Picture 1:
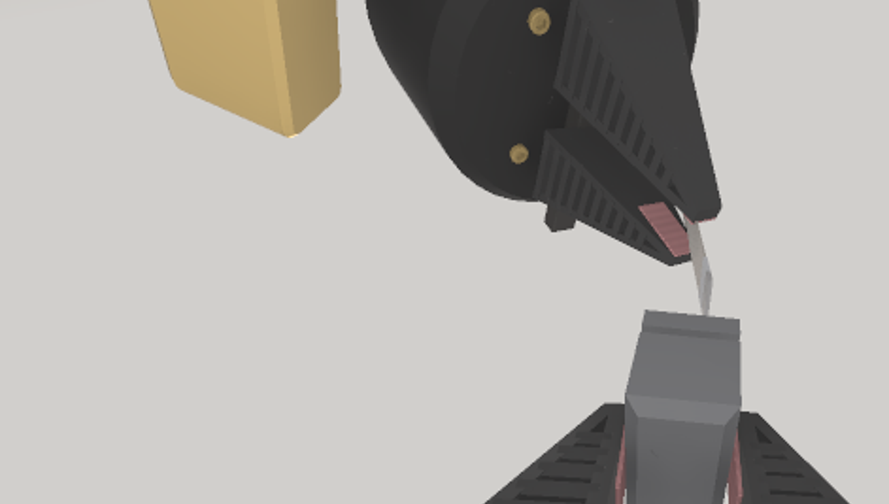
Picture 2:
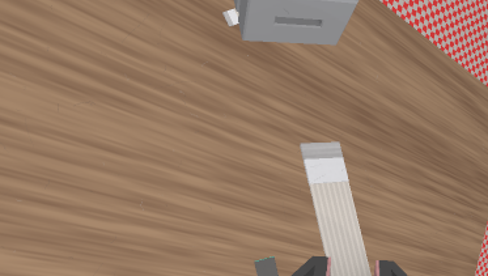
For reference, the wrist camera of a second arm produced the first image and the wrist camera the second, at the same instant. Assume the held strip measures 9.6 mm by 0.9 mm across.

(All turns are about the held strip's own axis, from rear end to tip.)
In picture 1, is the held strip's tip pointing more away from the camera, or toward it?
Toward
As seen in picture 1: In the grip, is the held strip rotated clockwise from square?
No
